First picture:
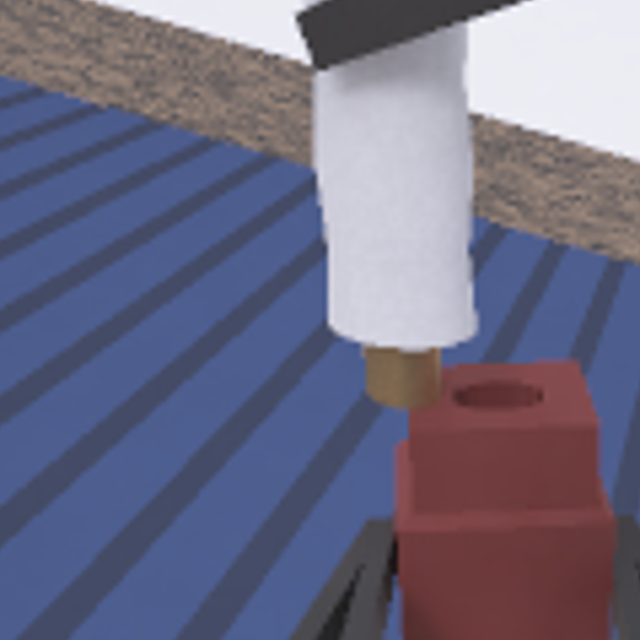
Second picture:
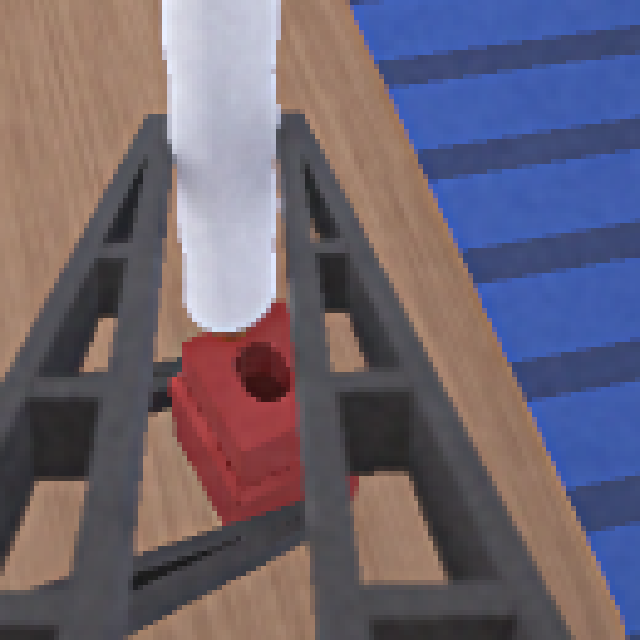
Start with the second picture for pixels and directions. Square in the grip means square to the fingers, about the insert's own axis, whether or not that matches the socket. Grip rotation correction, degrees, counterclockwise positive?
+15°

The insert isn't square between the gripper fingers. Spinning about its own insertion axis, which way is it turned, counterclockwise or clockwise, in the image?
clockwise

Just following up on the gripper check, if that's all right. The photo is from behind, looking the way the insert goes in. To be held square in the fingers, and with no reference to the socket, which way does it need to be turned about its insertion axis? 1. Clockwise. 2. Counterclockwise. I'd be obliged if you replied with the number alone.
2

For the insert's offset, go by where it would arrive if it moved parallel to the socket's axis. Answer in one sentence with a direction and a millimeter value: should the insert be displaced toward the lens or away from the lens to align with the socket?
It should be displaced 7.7 mm toward the lens.

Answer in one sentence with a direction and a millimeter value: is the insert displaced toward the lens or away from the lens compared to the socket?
It is displaced 7.7 mm away from the lens.

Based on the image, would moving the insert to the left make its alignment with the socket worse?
Yes

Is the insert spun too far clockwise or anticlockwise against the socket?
clockwise

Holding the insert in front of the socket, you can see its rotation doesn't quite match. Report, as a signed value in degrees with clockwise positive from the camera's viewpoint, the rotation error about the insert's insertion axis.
+42 degrees
